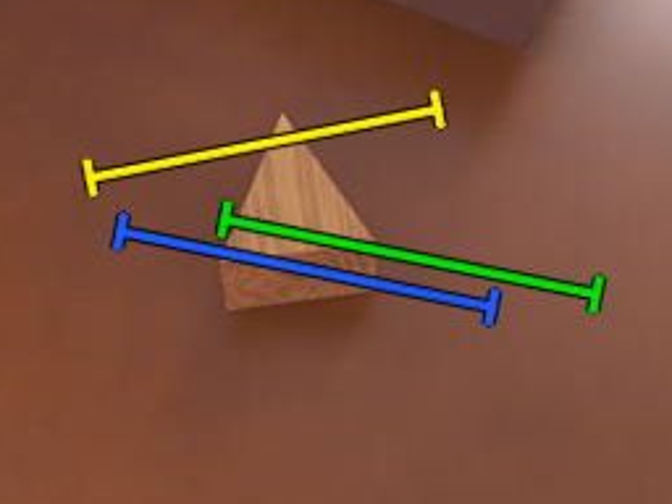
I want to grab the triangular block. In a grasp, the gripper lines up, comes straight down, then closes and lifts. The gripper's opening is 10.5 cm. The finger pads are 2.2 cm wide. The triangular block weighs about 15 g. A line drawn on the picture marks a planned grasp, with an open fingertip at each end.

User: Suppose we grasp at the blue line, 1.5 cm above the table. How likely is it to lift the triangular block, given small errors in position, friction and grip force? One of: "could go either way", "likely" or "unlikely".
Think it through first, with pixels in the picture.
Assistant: Open fingertips: (120, 231) and (492, 307)
Way in: clear.
The fingers overlap it by 1.3 cm from their tips.
Width at the pads: 3.8 cm
Once gripped, the pads press on it head-on.
Weight: about 15 g
Center of mass: (294, 228), 1.1 cm horizontally from the middle of where it's gripped
The pads can hold that.
Answer: likely
